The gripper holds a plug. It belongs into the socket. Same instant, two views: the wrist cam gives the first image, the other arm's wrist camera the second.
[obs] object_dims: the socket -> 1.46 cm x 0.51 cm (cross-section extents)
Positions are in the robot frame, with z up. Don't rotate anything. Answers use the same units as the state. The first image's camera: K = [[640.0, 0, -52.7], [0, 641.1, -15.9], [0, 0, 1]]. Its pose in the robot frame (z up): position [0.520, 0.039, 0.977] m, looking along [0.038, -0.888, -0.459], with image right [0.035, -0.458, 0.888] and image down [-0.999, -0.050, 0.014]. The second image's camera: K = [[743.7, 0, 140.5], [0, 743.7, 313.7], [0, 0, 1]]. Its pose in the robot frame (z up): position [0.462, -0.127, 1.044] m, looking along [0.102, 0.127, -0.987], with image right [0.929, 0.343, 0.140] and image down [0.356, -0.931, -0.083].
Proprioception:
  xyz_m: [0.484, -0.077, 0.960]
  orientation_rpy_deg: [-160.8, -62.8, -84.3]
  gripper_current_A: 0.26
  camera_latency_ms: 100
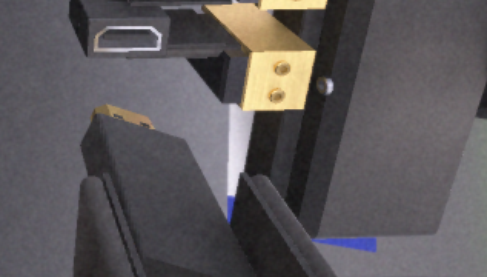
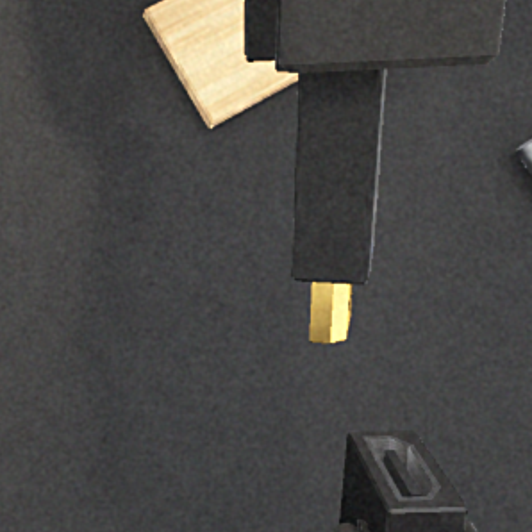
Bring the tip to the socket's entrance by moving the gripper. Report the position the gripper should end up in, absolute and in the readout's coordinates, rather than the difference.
[0.501, -0.091, 0.958]
